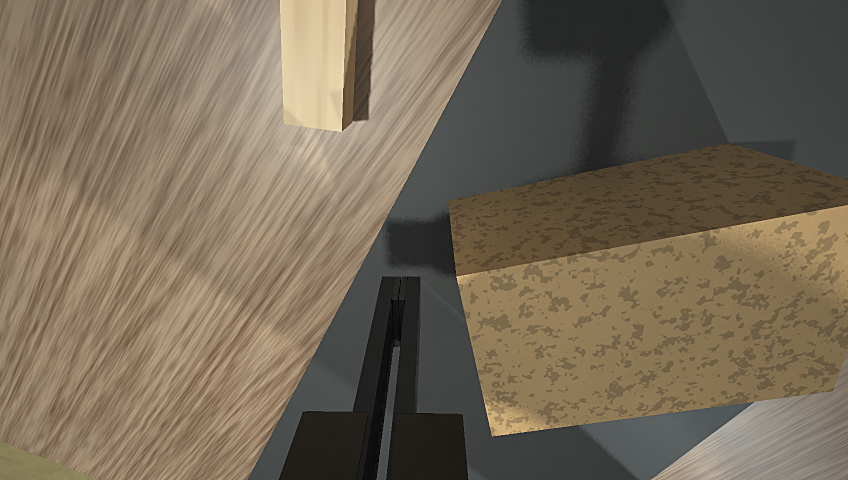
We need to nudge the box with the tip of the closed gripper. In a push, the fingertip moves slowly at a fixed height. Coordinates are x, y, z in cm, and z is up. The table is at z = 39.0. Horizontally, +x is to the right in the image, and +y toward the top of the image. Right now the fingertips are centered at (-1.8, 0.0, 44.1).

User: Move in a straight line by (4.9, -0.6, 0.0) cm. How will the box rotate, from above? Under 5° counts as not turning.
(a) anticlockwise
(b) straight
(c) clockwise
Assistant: b
